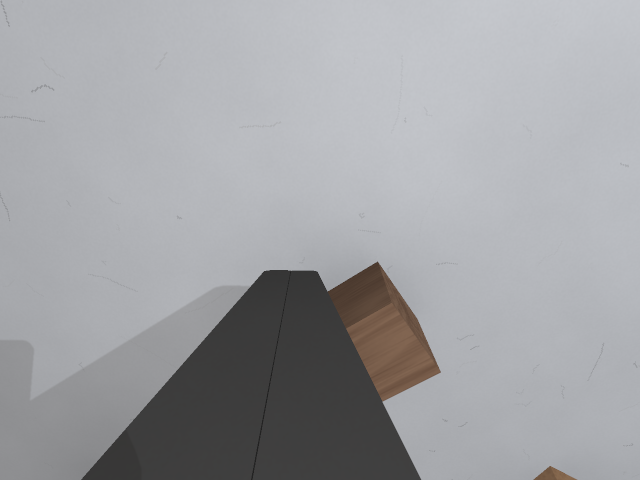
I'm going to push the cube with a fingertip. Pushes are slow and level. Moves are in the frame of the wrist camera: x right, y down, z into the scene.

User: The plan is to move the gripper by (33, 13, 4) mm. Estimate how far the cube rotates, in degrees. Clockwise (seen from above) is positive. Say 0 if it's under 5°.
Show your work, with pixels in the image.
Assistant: The push goes from (291, 275) to (408, 318).
In the image, it goes mostly right.
The center of mass is at (369, 332). Projected to the push's height, it's at (370, 338).
The push's line passes above the center of mass.
Pushing right, above the center of mass, turns it clockwise.
Answer: 35
